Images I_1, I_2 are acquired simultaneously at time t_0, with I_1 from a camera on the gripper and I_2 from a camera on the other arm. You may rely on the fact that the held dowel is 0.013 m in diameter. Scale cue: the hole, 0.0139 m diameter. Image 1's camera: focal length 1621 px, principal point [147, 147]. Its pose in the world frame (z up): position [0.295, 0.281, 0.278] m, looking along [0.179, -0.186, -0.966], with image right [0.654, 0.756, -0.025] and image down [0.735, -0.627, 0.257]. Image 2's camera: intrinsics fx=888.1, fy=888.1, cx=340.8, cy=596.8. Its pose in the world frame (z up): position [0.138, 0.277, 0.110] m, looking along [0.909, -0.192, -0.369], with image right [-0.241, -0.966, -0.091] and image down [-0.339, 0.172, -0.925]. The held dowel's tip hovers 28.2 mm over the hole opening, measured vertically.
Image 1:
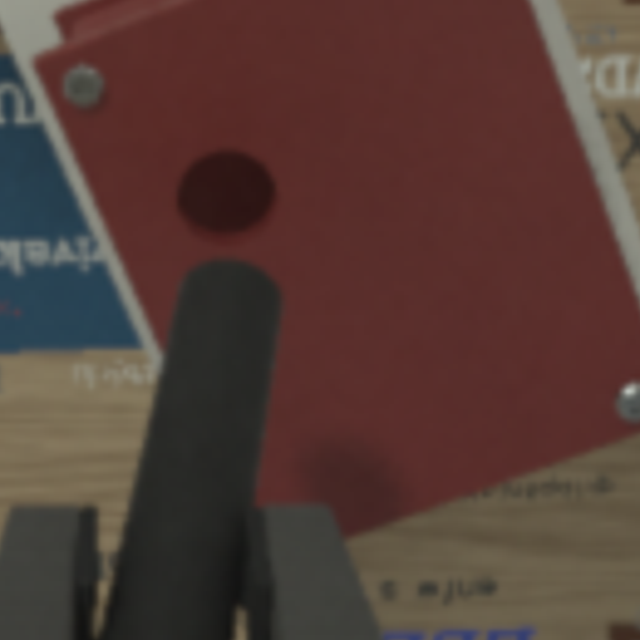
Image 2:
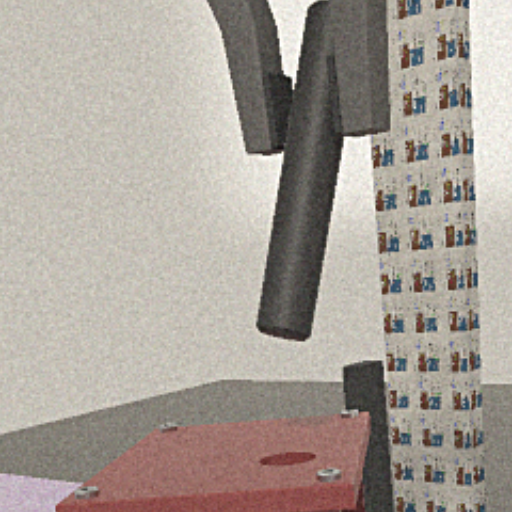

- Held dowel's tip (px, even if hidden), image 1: [231, 295]
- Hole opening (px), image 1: [227, 198]
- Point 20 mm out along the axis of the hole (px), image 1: [230, 244]
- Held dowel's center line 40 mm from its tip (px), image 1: [185, 540]
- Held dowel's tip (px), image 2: [282, 335]
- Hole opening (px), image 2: [287, 458]
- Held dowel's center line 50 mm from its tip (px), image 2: [320, 109]
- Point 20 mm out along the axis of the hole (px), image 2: [277, 374]
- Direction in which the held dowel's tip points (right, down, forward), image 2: [-0.18, 0.97, 0.15]
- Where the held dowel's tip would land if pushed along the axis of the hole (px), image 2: [295, 454]
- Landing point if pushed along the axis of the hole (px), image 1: [226, 225]
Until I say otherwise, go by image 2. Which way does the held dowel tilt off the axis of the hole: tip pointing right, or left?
Left
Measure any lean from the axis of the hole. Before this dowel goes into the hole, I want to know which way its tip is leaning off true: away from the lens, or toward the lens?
Toward the lens
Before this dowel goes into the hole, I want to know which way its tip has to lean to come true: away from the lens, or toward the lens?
Away from the lens
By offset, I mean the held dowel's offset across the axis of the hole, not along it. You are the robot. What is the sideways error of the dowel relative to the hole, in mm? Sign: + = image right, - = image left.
+2 mm
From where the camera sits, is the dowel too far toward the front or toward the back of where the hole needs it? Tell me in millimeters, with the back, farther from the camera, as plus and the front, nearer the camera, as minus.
+3 mm
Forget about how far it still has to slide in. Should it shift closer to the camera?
Yes
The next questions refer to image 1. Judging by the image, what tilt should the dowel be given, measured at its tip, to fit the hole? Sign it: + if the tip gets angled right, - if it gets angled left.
-9.3°
